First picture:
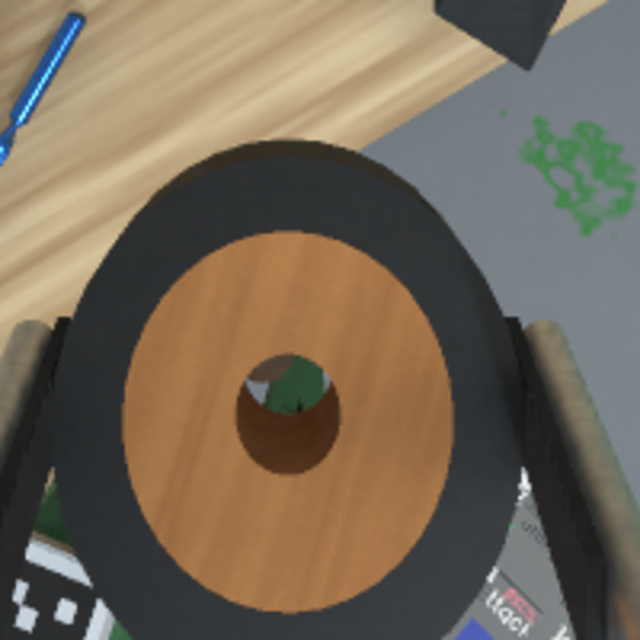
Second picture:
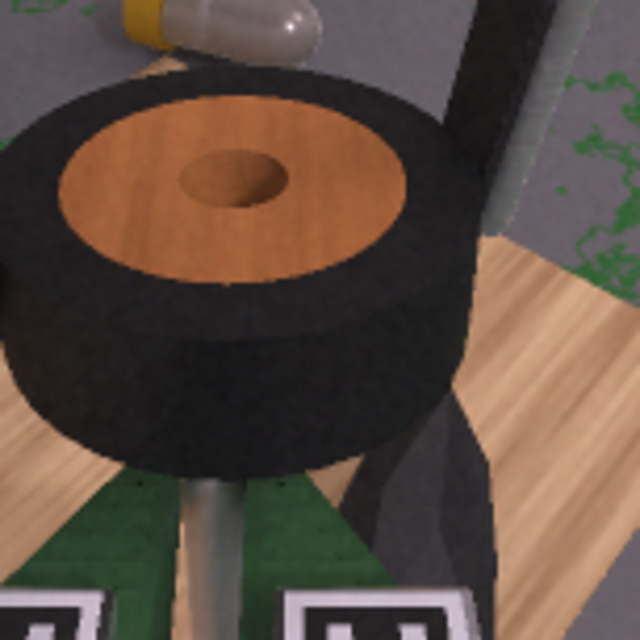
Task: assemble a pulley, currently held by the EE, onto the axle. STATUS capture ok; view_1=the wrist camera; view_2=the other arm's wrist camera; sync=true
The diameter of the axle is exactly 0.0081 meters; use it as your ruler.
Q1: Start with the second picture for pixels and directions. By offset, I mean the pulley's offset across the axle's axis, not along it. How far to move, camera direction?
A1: 0.7 mm toward the camera.
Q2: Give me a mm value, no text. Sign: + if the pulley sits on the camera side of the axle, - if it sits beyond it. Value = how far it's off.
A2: -0.7
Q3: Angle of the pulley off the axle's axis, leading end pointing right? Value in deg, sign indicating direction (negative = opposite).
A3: 0
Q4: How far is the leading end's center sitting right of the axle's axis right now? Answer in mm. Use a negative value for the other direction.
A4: 3.0
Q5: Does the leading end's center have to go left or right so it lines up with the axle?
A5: left
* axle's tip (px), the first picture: (262, 344)
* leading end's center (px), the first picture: (288, 360)
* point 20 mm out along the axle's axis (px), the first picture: (258, 404)
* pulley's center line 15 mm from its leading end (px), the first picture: (288, 407)
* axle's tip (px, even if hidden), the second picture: (210, 358)
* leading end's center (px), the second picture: (237, 312)
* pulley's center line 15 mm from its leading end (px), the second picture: (234, 192)
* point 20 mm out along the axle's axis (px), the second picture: (203, 202)
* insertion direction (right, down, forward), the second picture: [0.00, 0.84, 0.54]
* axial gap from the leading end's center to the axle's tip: 5.6 mm
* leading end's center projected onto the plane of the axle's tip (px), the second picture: (238, 352)
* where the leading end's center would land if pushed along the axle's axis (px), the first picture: (288, 346)
